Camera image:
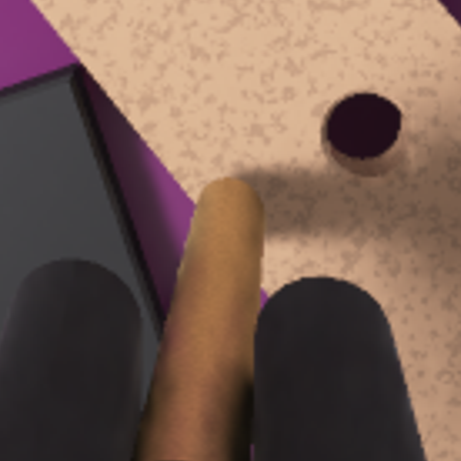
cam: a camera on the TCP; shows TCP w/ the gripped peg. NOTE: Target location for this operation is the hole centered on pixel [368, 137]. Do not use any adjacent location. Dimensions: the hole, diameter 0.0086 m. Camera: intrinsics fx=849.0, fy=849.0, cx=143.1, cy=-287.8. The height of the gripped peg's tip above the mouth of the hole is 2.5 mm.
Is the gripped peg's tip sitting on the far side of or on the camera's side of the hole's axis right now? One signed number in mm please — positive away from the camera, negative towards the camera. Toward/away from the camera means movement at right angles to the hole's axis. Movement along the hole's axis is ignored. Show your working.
Leading end at [230, 215], hole at [368, 137]
Gap along the axis ≈ 2.5 mm
Pushed straight in, it lands at [229, 202]
Its miss has a component of 39.4 px away from the camera
Scale that way ≈ 10.0 px/mm
Offset = 39.4 / 10.0 = 3.9 mm
Answer: 3.9

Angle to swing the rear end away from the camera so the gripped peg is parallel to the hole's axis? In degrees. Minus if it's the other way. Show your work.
If it were straight, the gripped peg would be seen about 28° from end-on
It's seen about 22° from end-on
Its rear end leans 28 - 22 = 6° towards the camera, so its leading end points away from the camera
Answer: 6

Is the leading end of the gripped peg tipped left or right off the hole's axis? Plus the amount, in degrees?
Right, 4°

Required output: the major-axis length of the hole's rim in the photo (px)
87 px

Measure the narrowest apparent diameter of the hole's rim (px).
82 px

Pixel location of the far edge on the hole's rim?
[378, 179]

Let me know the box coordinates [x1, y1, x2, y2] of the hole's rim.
[326, 94, 410, 180]

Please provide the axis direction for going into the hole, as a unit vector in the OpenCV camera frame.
[0.08, 0.05, 1.00]

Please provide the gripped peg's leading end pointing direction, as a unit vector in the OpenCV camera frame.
[0.17, 0.15, 0.97]

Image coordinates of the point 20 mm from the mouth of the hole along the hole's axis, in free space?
[415, 249]

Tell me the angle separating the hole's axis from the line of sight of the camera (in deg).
25°
